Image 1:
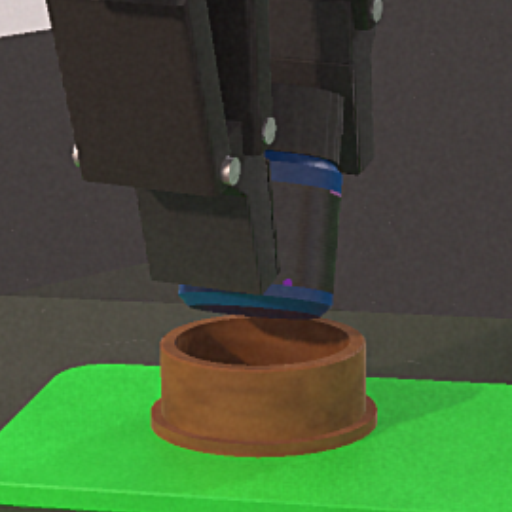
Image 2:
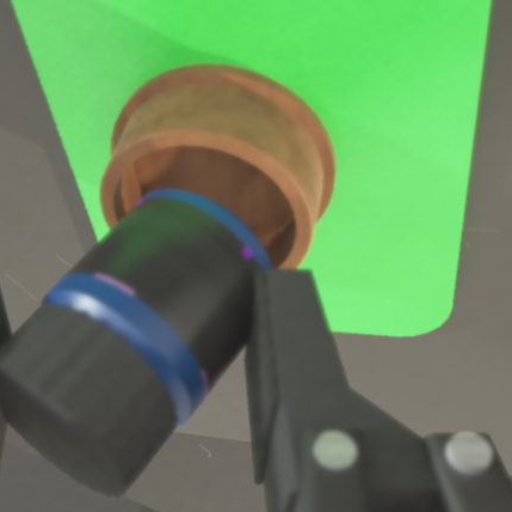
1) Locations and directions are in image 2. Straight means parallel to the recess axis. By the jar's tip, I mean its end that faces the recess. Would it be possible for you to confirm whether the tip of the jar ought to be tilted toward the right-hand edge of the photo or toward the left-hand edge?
It ought to be tilted toward the left-hand edge.

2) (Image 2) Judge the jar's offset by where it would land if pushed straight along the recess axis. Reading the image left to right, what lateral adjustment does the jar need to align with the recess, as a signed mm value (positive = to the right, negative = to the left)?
-2.6 mm

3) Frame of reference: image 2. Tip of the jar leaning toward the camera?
Yes

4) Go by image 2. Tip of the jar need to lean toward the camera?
No
